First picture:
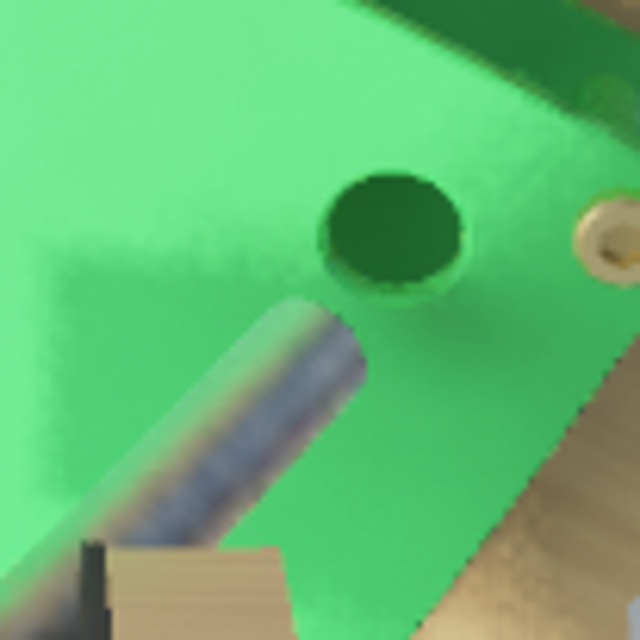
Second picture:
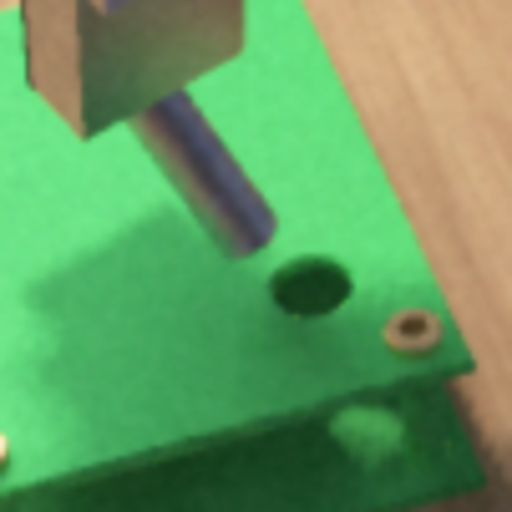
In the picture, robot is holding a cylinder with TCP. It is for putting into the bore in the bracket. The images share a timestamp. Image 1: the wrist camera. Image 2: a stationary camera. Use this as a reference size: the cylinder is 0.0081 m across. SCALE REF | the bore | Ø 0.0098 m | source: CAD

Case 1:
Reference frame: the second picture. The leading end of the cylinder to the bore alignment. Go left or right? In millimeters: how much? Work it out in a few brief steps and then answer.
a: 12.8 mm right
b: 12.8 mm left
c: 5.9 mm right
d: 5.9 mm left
Tip at (255,242), bore at (312,284)
Gap along the axis ≈ 7.1 mm
Pushed straight in, it lands at (262,285)
Its miss has a component of 49.8 px left
Scale that way ≈ 8.39 px/mm
Offset = 49.8 / 8.39 = 5.9 mm
=> c

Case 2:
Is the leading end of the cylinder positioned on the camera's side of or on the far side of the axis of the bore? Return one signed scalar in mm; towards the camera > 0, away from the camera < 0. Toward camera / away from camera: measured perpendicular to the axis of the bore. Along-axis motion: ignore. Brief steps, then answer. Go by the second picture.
The second picture: tip at (255,242), bore at (312,284)
The first picture: tip at (323,341), bore at (394,239)
Let g be the gap along the axis, d the offset away from the second picture's camera, and s the offset to the right in the second picture
s ≈ -5.9 mm
In the second picture it looks 5.8 mm out along the axis: 0.72 g + 0.69 d + 0.01 s = 5.8
In the first picture it looks 7.2 mm out along the axis: 0.49 g - 0.49 d - 0.72 s = 7.2
Solving: g = 7.1 mm, d = 1.1 mm
=> -1.1

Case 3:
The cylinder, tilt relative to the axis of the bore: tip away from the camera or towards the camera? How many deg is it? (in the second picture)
Towards, 19°

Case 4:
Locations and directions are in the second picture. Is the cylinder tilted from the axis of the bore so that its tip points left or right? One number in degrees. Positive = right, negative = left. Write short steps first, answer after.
Tip at (255,242)
20 mm back along its center line: (158,110)
If it were straight, that would be at (233,112)
The difference has a component of 75.0 px left
At about 8.82 px/mm, that's 75.0 / 8.82 = 8.5 mm
Its rear end leans asin(8.5 / 20) = 25° that way, so its tip points right
=> 25

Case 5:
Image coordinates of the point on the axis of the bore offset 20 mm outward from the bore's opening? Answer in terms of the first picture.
(382,403)

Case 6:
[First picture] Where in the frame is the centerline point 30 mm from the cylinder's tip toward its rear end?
(42,633)

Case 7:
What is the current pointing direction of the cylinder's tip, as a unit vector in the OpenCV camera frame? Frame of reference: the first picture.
[0.65, -0.58, 0.49]

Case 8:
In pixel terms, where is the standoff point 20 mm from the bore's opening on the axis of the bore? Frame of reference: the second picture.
(294,158)

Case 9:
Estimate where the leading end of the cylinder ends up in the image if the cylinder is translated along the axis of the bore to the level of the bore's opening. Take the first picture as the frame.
(330,287)
